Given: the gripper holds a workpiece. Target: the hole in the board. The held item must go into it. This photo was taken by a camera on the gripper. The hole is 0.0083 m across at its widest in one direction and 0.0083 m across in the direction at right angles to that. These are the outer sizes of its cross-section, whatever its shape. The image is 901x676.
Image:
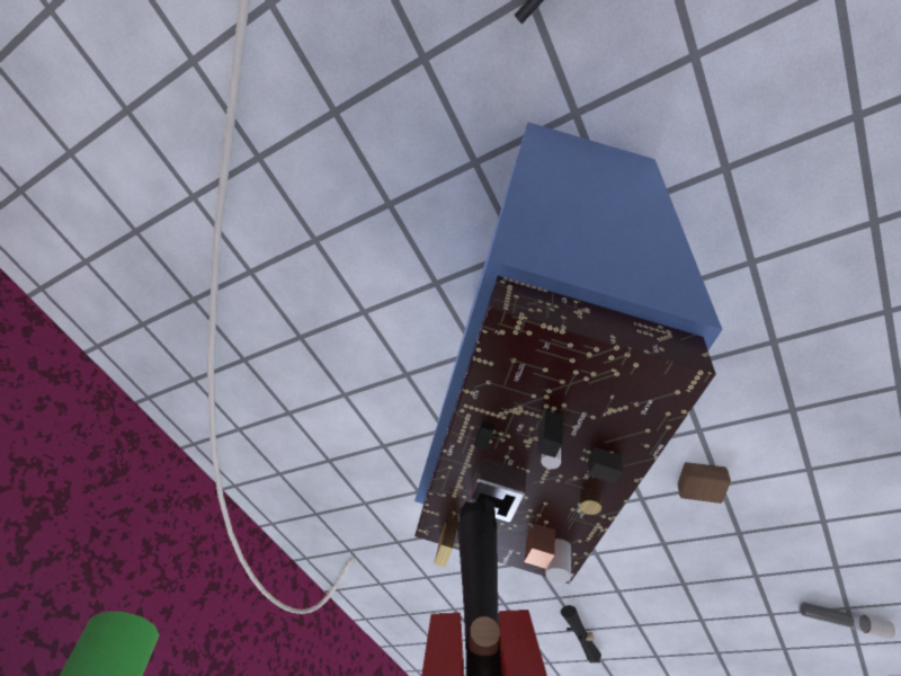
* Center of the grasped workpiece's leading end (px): [476, 504]
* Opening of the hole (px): [494, 502]
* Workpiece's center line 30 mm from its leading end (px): [481, 630]
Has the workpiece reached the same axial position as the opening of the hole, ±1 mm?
Yes
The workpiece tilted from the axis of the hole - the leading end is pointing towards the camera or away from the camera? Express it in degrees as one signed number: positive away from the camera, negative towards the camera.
0.9
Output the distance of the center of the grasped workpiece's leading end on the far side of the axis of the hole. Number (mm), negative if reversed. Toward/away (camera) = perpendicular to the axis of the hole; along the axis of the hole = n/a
1.5
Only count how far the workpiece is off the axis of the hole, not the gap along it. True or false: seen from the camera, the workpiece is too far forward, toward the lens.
False
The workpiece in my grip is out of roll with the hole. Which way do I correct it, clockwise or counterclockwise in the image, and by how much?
Clockwise, by 11.9°.
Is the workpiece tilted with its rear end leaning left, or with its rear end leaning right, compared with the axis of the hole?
Right
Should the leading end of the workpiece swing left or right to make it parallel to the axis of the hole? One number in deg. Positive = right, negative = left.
10.4
